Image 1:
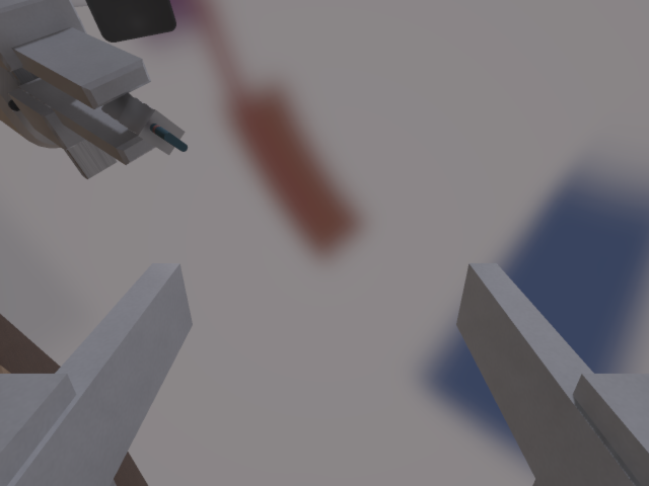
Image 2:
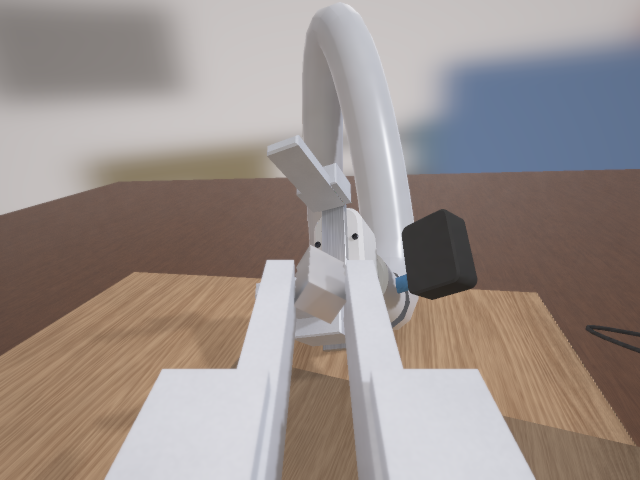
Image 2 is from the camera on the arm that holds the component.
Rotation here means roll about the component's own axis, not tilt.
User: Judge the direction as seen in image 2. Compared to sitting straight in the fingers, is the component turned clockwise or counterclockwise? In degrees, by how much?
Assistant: clockwise, 30 degrees
